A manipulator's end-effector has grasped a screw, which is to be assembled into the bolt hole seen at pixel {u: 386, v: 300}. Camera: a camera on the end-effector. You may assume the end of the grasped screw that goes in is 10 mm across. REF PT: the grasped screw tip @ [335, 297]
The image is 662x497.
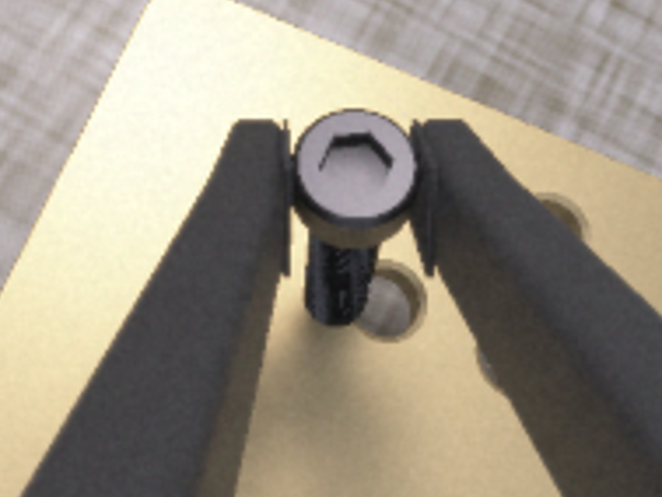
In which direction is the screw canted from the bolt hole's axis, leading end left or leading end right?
Right
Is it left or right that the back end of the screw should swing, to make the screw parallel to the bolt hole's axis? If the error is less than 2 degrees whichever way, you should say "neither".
Right
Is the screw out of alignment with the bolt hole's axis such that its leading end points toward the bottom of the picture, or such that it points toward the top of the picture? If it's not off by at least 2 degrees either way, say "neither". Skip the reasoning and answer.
Down
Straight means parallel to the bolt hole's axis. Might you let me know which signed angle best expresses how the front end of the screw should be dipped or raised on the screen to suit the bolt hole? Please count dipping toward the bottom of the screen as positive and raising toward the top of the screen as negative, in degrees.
-5°
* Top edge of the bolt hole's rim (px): [385, 265]
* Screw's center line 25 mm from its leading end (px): [344, 240]
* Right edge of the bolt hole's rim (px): [421, 301]
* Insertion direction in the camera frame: [-0.13, 0.42, 0.90]
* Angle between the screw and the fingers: 44 degrees
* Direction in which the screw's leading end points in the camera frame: [0.00, 0.50, 0.87]
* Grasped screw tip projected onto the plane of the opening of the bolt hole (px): [332, 300]
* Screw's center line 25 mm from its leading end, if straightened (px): [369, 256]
